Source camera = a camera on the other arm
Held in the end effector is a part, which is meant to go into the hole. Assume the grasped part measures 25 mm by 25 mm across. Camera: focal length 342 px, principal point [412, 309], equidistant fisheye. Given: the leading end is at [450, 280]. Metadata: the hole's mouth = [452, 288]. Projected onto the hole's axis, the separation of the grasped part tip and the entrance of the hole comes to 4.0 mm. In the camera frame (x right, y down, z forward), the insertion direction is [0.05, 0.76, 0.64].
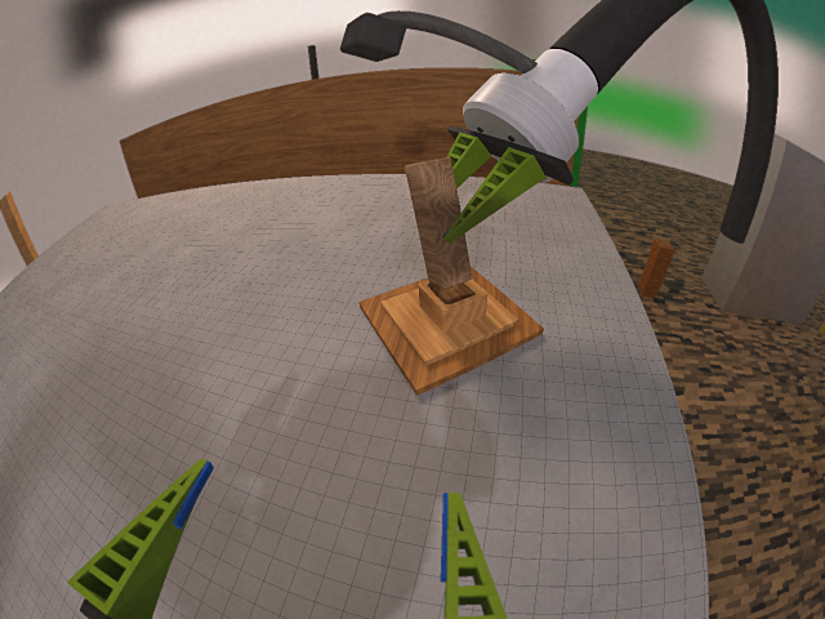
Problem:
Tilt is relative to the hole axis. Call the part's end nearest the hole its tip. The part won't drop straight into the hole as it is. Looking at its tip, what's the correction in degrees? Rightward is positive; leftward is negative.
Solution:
-11°
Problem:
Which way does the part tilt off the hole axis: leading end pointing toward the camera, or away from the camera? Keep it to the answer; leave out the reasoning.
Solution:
Toward
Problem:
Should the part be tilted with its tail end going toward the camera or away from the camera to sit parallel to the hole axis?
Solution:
Toward
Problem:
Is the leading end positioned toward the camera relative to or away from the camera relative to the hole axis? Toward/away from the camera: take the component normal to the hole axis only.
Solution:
Away
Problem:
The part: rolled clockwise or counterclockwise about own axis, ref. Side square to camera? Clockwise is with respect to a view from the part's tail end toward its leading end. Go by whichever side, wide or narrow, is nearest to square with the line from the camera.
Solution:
Counterclockwise
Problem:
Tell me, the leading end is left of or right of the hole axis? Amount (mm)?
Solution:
Left, 1.8 mm
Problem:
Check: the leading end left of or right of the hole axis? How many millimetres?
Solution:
Left, 1.8 mm
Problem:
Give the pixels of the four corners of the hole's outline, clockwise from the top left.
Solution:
[428, 284], [457, 274], [477, 292], [446, 303]
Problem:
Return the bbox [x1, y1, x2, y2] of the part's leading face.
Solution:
[429, 273, 471, 289]
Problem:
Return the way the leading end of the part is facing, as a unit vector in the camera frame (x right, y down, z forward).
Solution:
[0.21, 0.90, 0.39]
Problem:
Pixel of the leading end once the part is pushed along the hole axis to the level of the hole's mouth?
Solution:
[450, 285]
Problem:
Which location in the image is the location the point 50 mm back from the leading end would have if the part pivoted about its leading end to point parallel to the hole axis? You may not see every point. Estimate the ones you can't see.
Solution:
[451, 219]
